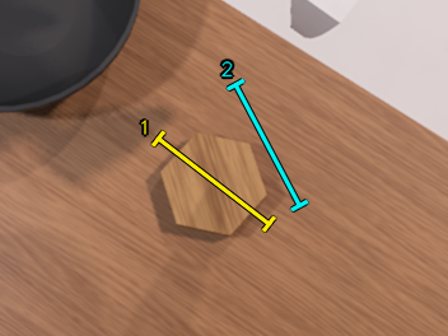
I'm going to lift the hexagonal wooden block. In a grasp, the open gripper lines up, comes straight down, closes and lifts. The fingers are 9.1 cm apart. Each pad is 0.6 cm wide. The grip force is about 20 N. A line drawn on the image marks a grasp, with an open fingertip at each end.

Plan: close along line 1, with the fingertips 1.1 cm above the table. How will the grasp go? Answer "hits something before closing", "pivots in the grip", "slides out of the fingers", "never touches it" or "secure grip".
secure grip
